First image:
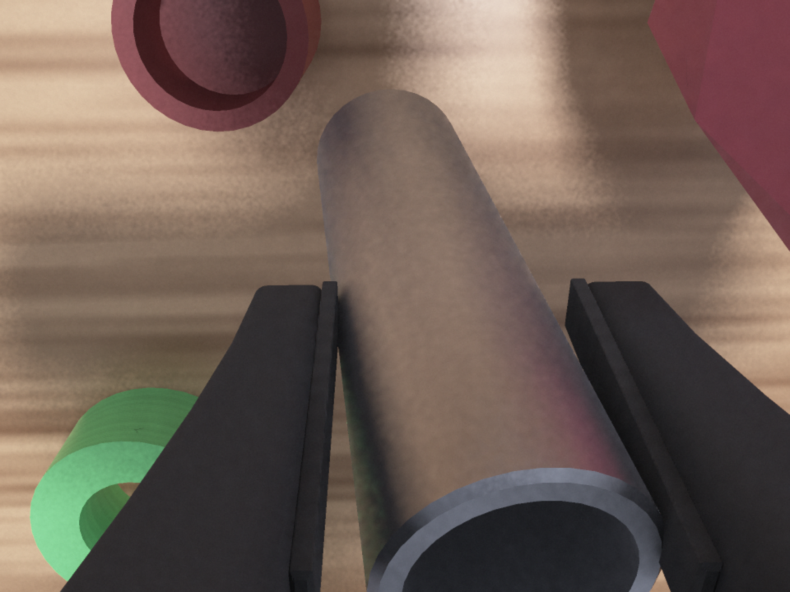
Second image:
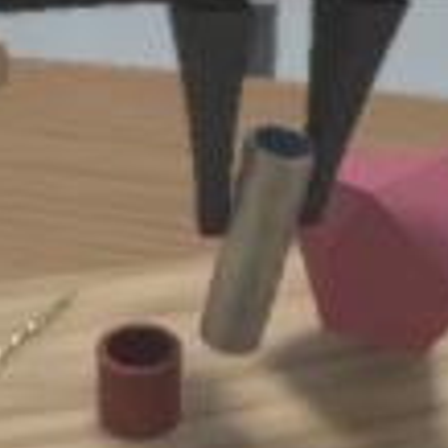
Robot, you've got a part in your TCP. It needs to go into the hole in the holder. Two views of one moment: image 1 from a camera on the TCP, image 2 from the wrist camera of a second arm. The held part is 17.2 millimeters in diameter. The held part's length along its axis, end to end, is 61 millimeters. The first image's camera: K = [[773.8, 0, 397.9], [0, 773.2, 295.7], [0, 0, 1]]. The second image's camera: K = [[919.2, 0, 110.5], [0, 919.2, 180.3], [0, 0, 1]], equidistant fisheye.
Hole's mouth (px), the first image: (210, 34)
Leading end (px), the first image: (388, 159)
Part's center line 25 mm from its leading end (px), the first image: (420, 263)
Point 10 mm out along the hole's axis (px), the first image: (193, 42)
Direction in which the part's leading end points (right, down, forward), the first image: [-0.13, -0.54, 0.83]
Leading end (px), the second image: (230, 334)
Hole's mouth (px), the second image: (139, 347)
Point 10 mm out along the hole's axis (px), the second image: (138, 318)
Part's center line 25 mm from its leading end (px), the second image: (250, 261)
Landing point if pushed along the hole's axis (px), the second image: (228, 364)
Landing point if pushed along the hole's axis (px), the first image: (387, 140)
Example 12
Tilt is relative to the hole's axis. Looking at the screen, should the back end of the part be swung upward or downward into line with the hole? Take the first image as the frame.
upward
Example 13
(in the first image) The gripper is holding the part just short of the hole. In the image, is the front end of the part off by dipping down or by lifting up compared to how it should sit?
up
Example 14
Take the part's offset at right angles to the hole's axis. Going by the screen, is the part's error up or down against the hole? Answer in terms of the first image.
The error is down on the screen.
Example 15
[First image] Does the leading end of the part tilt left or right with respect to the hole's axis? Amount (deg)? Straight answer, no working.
6° left
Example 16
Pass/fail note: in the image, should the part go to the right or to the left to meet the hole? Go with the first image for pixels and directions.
To the left
